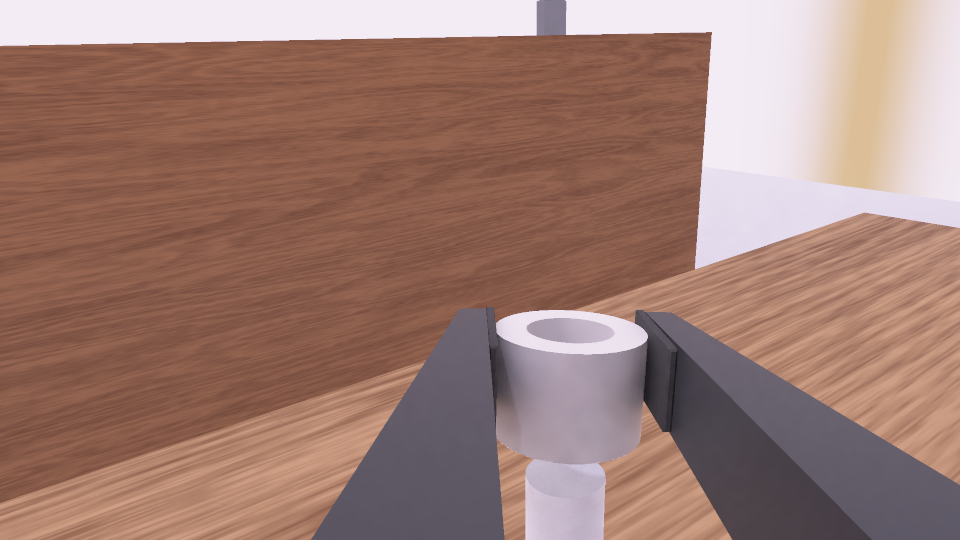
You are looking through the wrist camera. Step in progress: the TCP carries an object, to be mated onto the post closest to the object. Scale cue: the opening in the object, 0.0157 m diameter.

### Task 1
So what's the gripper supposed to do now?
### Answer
Swing the object's top 6.1 degrees toward the viewer, pivoting on its lower end. Move the object 2 mm away from the viewer. Then guide it straight on.

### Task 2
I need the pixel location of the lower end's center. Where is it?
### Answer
(565, 430)

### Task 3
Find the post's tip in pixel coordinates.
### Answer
(565, 474)

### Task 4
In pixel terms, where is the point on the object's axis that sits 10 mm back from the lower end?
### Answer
(567, 379)

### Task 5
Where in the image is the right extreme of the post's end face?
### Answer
(605, 476)

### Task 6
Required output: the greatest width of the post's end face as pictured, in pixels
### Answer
80

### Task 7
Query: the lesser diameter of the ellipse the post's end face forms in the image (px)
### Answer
45

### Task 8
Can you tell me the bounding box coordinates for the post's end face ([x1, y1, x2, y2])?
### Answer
[525, 452, 605, 497]

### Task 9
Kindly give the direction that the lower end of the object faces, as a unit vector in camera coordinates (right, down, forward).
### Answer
[-0.02, 0.98, 0.21]

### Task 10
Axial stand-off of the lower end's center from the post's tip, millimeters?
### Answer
10 mm

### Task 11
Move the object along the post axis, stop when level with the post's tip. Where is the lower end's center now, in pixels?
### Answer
(564, 479)

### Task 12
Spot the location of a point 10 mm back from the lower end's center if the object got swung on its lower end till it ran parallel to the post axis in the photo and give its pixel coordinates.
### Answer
(565, 381)
